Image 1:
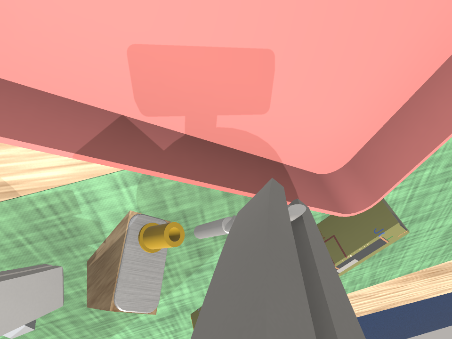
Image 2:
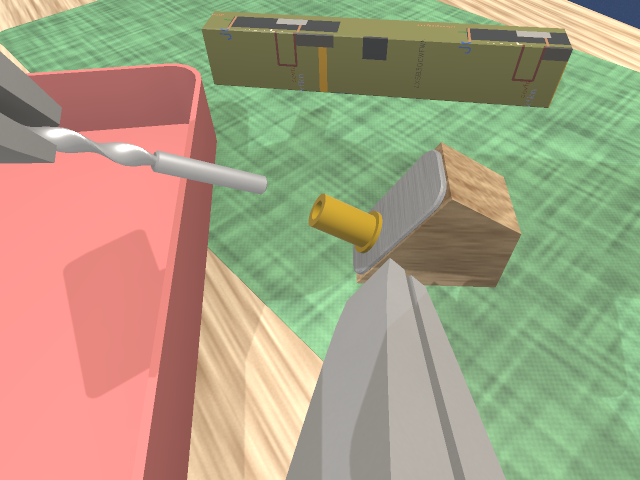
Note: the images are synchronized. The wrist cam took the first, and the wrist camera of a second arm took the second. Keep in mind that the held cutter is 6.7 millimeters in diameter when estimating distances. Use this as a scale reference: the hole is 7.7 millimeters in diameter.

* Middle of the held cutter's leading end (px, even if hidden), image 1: x=199, y=232
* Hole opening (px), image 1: x=174, y=234
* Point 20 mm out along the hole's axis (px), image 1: x=197, y=231
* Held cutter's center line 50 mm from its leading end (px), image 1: x=242, y=222
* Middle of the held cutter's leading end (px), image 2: x=263, y=185
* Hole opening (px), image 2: x=316, y=209
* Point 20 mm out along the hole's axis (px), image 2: x=268, y=188
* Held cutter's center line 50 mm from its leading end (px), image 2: x=113, y=151
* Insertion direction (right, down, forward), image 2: [0.87, 0.35, 0.35]
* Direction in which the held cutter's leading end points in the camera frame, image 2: [0.79, 0.12, 0.60]
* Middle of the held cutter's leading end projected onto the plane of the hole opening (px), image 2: x=317, y=208
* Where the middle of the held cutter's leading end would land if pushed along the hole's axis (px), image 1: x=174, y=235

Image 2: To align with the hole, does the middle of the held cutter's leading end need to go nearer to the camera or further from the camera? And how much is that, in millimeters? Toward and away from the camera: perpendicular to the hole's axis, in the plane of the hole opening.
Further, 0.4 mm

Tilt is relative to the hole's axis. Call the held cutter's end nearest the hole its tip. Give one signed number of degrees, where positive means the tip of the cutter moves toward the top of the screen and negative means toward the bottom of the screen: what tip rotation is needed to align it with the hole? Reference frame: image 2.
-10

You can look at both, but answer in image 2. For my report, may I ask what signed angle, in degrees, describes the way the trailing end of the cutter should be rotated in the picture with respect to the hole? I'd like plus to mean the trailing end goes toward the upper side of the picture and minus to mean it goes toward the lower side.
+10°

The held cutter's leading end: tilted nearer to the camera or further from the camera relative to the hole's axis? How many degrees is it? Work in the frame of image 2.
Further, 17 deg

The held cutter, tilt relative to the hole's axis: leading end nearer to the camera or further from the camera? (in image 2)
Further
